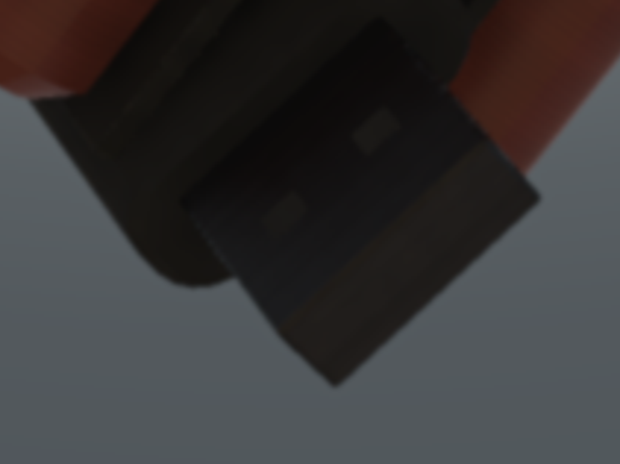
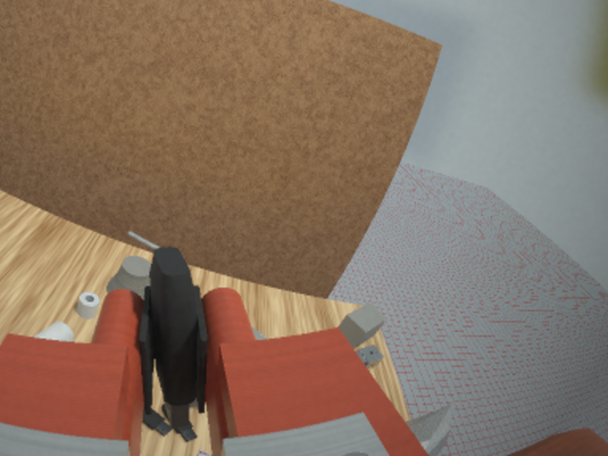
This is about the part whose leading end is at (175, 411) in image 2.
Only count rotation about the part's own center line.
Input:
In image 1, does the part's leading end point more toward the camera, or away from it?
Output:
toward
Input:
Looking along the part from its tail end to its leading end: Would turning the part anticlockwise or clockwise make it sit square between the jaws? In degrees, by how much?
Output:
clockwise, 11 deg
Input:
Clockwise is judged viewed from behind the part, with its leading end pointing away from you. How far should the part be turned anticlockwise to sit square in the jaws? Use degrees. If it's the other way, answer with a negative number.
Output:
-11
